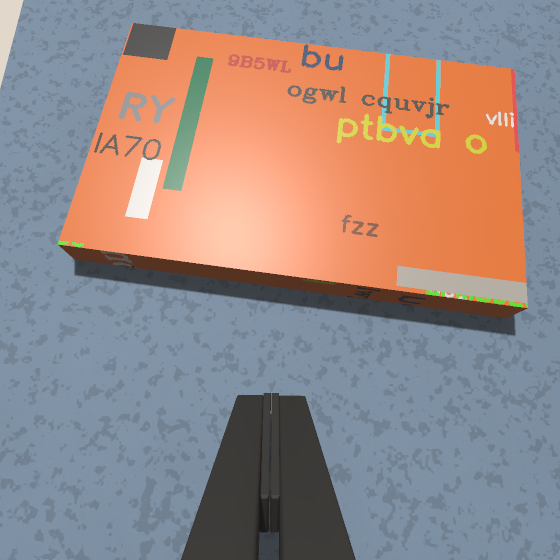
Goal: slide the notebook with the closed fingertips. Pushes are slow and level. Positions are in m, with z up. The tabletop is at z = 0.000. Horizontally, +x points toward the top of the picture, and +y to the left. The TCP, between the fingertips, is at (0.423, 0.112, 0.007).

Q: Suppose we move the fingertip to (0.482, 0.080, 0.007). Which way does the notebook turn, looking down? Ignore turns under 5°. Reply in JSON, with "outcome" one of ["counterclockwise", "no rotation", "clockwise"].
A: {"outcome": "counterclockwise"}

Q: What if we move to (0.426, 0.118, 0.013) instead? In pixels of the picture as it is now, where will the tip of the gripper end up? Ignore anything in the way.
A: (248, 394)

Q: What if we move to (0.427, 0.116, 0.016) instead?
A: (253, 390)
